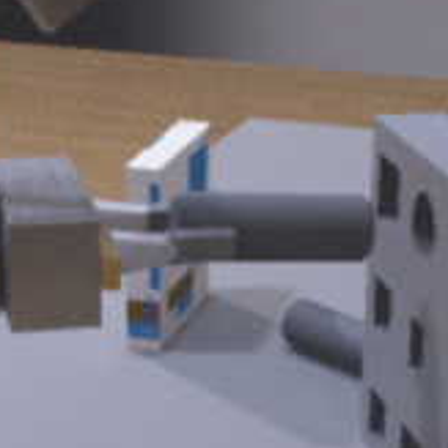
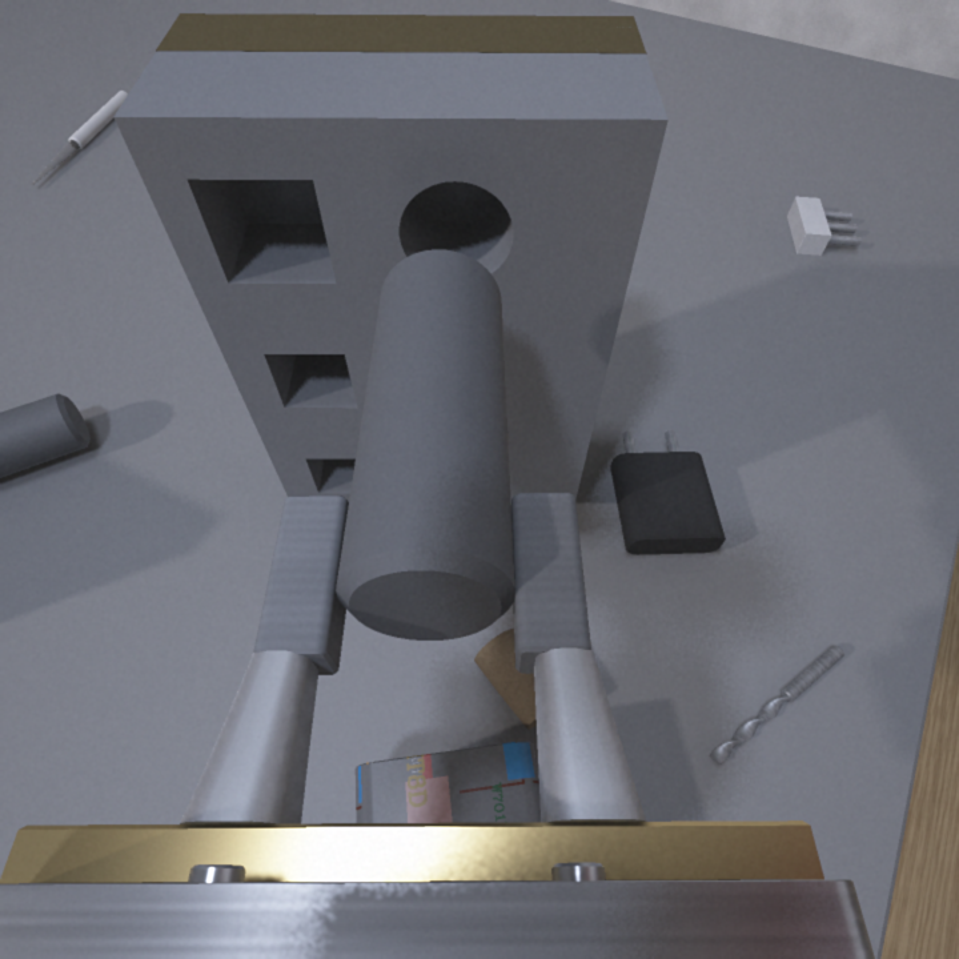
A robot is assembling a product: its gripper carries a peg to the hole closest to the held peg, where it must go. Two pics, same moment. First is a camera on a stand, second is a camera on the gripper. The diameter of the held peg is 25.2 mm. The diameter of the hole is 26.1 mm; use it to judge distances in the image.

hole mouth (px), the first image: (423, 226)
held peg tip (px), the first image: (366, 228)
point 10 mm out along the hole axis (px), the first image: (397, 228)
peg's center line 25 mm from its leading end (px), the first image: (300, 227)
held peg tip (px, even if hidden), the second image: (441, 298)
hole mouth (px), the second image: (456, 236)
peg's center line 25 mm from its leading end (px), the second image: (437, 380)
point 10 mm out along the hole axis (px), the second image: (455, 263)
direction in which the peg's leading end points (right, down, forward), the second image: [-0.01, -0.79, 0.62]
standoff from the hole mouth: 21.2 mm
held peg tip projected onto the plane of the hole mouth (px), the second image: (444, 237)
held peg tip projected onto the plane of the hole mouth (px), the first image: (421, 225)

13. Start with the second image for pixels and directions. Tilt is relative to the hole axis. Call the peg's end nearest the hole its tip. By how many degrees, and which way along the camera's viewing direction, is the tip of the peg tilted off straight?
4° away from the camera

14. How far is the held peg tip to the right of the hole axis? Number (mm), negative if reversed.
-2.7

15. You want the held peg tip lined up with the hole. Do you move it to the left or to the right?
right
